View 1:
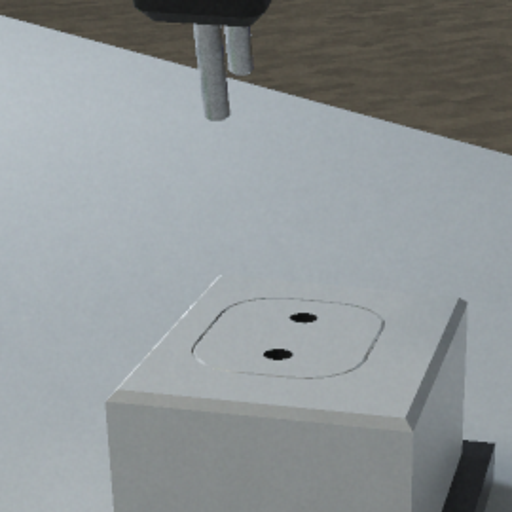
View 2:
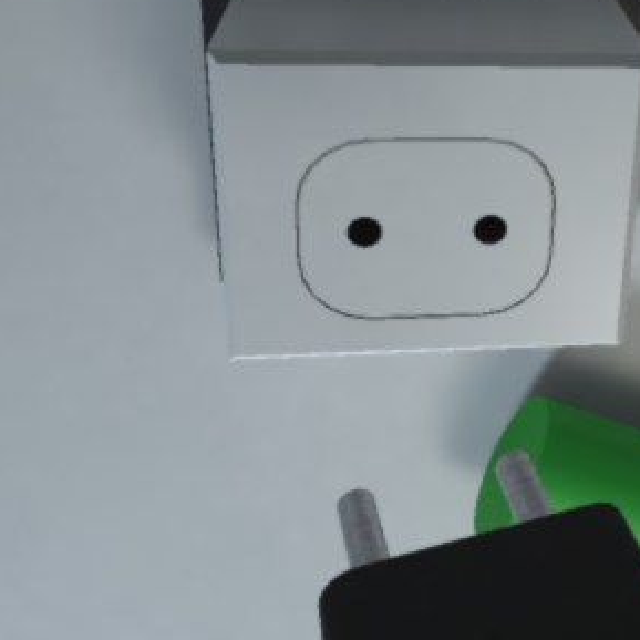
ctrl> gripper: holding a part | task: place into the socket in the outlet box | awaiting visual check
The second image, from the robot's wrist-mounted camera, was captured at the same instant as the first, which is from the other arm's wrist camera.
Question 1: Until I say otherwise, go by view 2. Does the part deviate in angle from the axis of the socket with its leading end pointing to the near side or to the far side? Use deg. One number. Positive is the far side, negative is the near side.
-1
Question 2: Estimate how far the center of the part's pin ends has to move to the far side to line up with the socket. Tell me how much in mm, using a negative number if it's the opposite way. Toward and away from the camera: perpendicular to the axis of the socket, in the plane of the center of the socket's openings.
-10.0
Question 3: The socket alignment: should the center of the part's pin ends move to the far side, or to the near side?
near side
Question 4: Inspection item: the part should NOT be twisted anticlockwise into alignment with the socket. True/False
True
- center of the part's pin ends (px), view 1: [229, 93]
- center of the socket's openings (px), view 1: [291, 335]
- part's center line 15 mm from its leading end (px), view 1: [221, 7]
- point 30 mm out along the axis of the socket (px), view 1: [288, 174]
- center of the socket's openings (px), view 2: [428, 231]
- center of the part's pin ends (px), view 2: [435, 480]
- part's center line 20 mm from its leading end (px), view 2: [480, 611]
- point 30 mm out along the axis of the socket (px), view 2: [434, 346]
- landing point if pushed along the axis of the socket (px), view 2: [426, 287]
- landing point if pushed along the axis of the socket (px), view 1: [237, 330]
